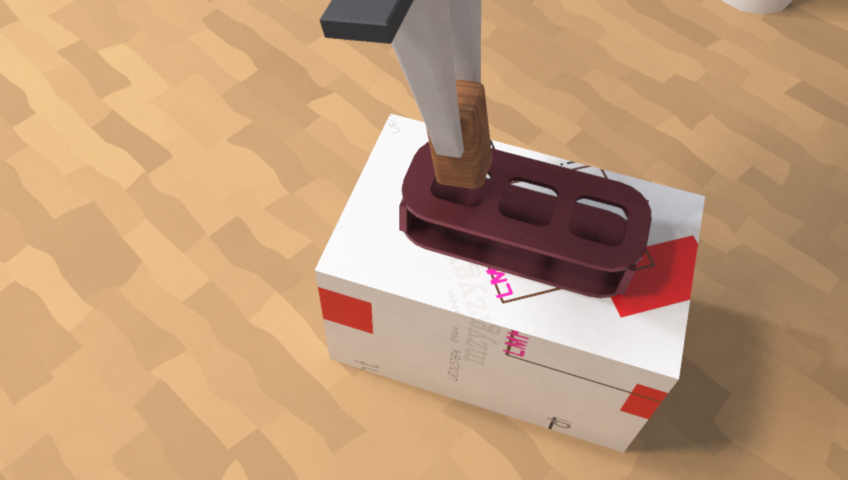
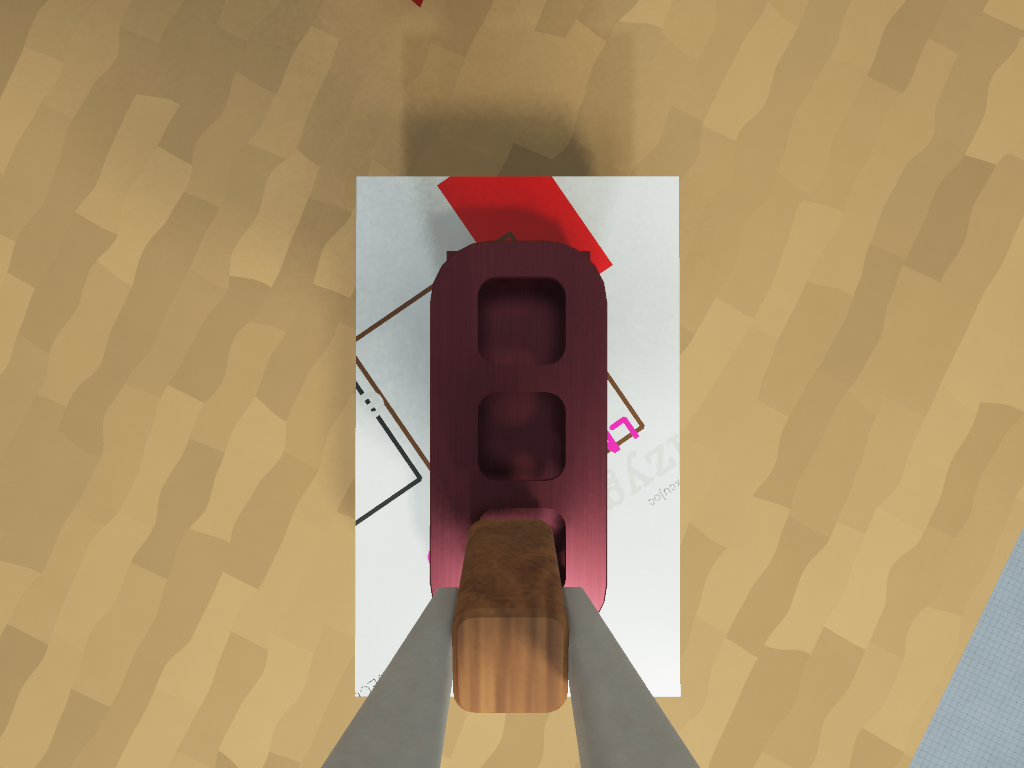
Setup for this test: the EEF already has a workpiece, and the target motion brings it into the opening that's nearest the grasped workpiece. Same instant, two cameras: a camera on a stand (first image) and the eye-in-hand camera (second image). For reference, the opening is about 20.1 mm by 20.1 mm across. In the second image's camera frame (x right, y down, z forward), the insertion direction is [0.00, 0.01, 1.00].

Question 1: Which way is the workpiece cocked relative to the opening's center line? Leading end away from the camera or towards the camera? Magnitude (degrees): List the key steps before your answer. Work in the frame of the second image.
If it were straight, the workpiece would be seen about 16° from end-on
It's seen about 27° from end-on
Its rear end leans 27 - 16 = 11° away from the camera, so its leading end points towards the camera
=> 11 deg towards
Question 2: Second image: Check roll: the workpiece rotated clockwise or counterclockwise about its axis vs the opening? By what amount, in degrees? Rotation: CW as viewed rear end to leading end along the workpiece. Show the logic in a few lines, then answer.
Across its leading end, its midline runs from (472, 557) to (548, 557)
Matched to the opening, that would run from (472, 557) to (548, 557)
So it's rolled about 0°
=> 0 deg
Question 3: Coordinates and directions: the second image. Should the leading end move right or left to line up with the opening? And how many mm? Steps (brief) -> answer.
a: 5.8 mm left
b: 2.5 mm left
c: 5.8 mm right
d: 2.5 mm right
Leading end at (510, 557), opening at (521, 552)
Gap along the axis ≈ 4.7 mm
Pushed straight in, it lands at (510, 551)
Its miss has a component of 11.1 px left
Scale that way ≈ 4.42 px/mm
Offset = 11.1 / 4.42 = 2.5 mm
=> d
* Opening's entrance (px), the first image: (461, 182)
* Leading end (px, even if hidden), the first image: (464, 169)
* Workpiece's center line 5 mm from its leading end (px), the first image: (463, 160)
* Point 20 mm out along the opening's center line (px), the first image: (465, 147)
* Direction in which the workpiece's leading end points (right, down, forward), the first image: [0.15, 0.60, 0.78]
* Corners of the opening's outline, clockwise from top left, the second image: (477, 508), (566, 508), (566, 597), (477, 597)
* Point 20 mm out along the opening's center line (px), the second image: (523, 581)
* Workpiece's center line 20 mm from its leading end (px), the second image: (510, 607)
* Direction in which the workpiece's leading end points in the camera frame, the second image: [0.00, -0.18, 0.98]
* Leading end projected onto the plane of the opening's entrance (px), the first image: (463, 177)
